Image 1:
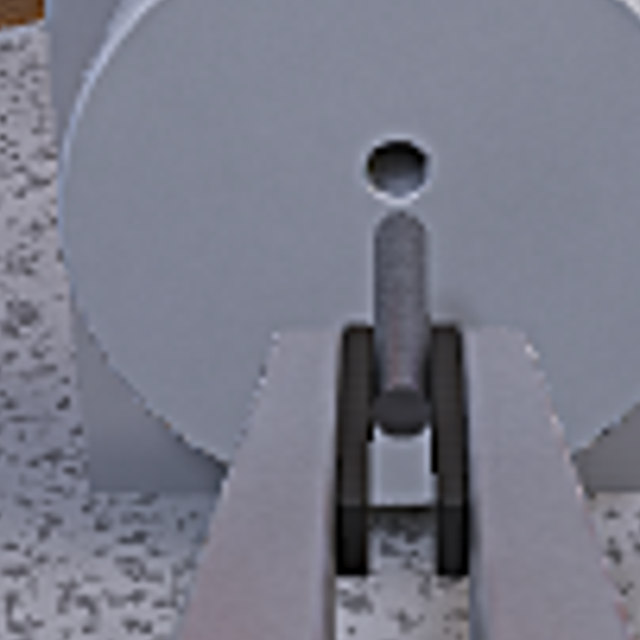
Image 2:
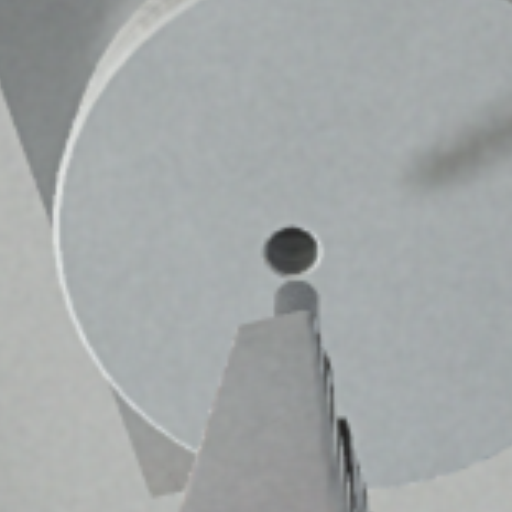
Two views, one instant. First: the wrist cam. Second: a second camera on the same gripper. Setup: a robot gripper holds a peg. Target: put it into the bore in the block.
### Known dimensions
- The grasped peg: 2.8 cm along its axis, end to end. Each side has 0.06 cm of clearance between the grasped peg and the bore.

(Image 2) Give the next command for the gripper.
It's lined up and straight, so guide it straight in.
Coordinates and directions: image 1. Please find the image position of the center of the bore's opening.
(398, 171)
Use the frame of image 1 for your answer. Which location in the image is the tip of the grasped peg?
(401, 235)
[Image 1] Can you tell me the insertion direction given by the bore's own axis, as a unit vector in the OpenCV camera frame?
[0.00, -0.42, 0.91]
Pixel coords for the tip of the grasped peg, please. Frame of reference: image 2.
(296, 300)
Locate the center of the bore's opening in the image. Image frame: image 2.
(292, 252)
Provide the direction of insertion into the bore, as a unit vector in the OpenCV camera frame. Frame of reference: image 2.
[0.00, -0.42, 0.91]
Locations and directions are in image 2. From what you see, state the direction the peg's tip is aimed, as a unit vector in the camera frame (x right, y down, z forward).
[0.00, -0.42, 0.91]
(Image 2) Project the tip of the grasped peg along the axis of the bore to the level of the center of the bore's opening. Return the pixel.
(296, 249)
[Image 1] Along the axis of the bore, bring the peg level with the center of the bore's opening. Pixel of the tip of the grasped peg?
(400, 177)
